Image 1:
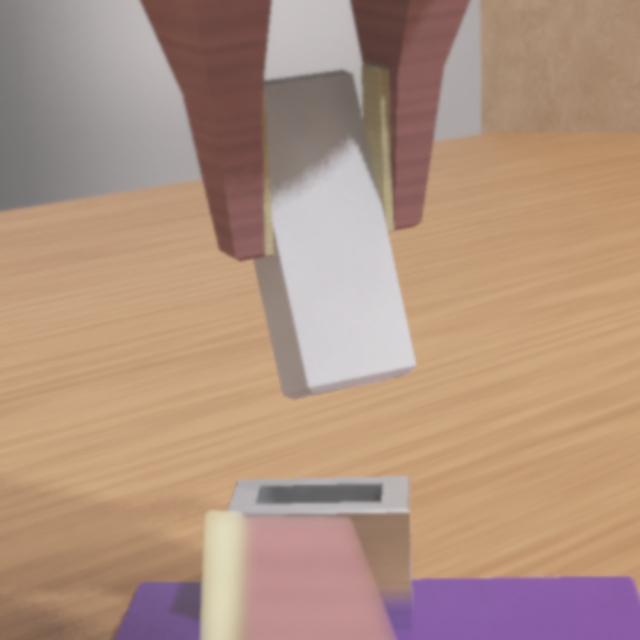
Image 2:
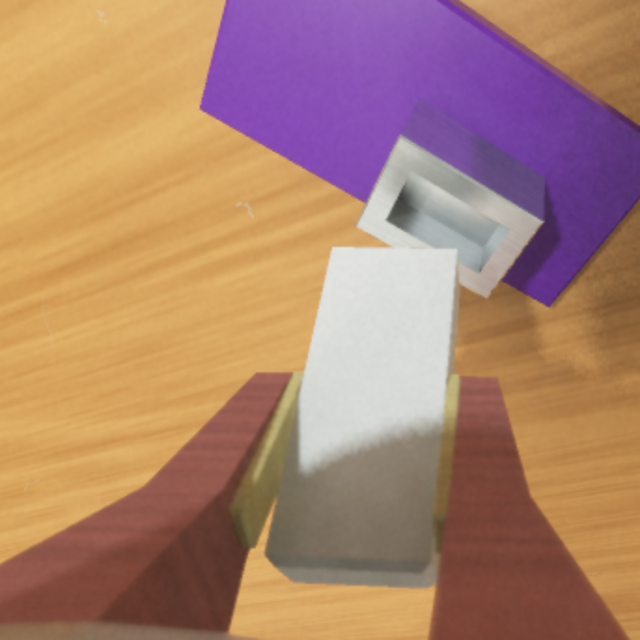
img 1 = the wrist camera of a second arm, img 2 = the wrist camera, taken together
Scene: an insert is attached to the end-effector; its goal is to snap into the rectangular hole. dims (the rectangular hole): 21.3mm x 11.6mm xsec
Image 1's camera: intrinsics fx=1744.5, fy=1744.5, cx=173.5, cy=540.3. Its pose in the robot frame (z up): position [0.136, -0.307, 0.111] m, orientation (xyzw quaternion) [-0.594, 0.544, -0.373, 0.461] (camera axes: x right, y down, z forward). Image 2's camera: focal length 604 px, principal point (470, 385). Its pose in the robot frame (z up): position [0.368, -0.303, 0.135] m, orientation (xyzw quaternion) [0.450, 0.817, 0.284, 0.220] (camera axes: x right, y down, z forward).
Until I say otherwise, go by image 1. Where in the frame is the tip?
(350, 387)
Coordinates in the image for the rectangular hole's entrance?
(319, 493)
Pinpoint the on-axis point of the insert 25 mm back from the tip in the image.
(318, 241)
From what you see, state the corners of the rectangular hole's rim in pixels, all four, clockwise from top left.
(260, 485), (383, 483), (381, 502), (254, 504)
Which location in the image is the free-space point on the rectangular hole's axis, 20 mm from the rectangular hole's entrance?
(315, 378)
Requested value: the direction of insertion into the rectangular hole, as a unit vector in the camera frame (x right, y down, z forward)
[0.06, 0.95, 0.30]
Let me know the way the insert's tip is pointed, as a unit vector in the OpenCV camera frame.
[0.22, 0.98, 0.03]
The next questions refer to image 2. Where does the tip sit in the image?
(399, 265)
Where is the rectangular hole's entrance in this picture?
(446, 225)
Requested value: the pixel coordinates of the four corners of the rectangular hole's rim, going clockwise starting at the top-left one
(411, 171), (509, 229), (479, 273), (385, 220)
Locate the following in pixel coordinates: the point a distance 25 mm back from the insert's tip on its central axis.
(380, 393)
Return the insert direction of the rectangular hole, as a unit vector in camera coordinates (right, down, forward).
[0.10, -0.66, 0.74]
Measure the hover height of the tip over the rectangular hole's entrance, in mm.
18.1
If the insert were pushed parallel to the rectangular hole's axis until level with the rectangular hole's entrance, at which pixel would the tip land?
(417, 216)
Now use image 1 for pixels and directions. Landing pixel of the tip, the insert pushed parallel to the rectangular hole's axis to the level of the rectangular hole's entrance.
(353, 490)
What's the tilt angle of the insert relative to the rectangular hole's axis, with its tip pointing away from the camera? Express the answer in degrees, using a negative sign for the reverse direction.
-14.4
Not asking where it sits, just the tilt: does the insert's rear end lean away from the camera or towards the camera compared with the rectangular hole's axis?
away
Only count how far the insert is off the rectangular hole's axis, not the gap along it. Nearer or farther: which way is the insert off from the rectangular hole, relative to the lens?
Farther
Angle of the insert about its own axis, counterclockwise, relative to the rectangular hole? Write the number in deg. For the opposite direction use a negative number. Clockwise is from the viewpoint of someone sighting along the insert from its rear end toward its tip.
30.3
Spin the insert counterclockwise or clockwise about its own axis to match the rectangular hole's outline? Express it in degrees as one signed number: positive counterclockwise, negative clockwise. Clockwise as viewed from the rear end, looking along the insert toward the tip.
-30.3
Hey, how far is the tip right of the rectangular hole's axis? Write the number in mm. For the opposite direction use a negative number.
5.8
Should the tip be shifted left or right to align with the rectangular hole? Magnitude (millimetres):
5.8 mm left
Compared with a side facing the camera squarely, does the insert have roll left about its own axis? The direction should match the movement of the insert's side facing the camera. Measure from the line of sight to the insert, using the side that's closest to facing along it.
no
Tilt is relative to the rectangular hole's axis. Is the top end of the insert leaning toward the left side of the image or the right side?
Left side
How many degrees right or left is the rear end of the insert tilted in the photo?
10.4° left.
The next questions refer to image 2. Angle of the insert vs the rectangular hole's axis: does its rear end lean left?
no
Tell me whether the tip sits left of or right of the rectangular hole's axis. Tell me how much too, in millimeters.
5.9 mm left
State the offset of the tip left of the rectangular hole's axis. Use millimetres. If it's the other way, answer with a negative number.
5.9
